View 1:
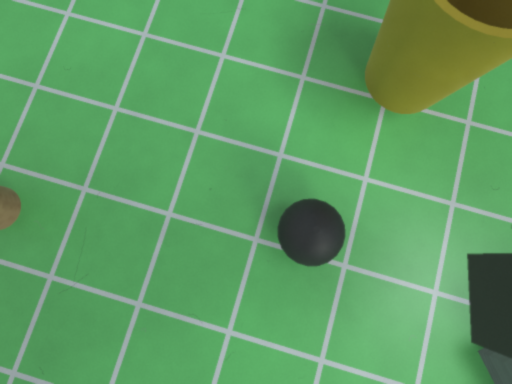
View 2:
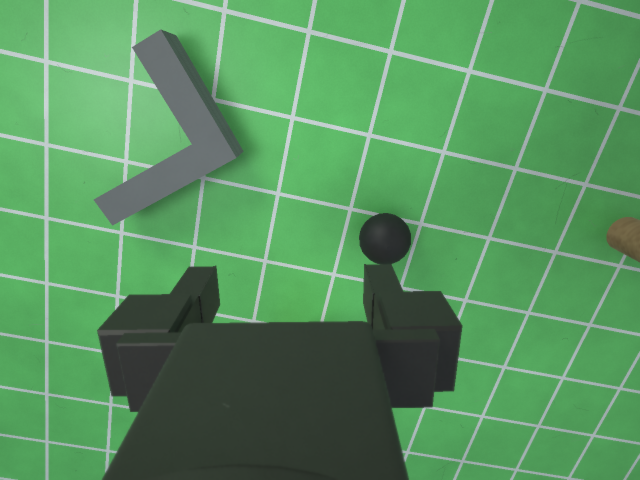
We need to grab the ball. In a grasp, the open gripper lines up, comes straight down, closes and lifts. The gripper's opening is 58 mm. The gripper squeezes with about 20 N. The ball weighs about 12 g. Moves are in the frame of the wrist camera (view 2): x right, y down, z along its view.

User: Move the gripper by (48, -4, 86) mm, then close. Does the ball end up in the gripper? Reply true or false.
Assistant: false
